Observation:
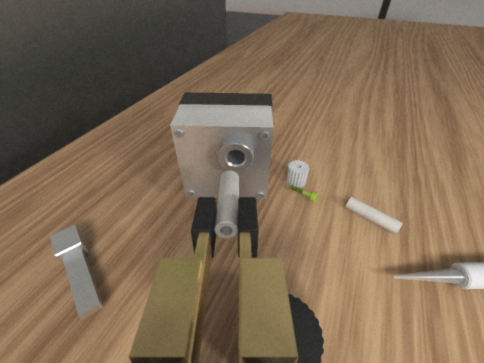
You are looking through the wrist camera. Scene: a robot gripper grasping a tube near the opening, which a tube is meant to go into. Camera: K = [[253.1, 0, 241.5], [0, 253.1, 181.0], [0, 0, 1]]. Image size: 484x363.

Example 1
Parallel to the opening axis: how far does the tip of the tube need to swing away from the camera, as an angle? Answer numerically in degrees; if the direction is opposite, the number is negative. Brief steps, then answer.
Tip at (230, 178)
30 mm back along its center line: (227, 209)
If it were straight, that would be at (225, 215)
The difference has a component of 5.6 px towards the camera
At about 1.21 px/mm, that's 5.6 / 1.21 = 4.6 mm
Its back end leans asin(4.6 / 30) = 9° that way, so its tip points away from the camera
Answer: -9
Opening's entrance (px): (235, 158)
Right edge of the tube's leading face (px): (239, 179)
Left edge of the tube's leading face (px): (220, 177)
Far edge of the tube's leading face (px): (229, 185)
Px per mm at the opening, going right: 1.4
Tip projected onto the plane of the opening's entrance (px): (232, 157)
